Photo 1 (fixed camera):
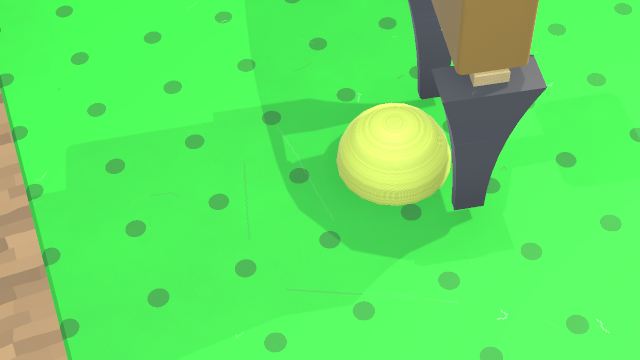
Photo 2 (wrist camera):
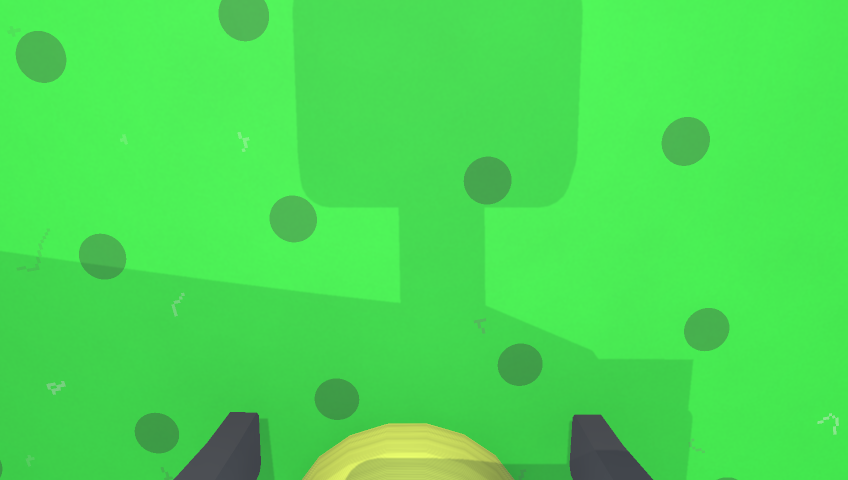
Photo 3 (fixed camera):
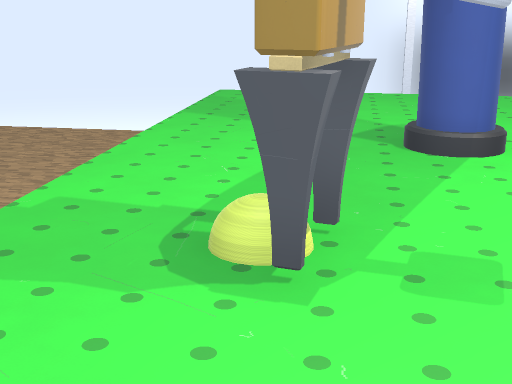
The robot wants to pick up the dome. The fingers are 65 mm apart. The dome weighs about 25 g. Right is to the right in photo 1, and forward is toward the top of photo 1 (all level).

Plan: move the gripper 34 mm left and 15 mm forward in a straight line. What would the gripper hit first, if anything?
The dome
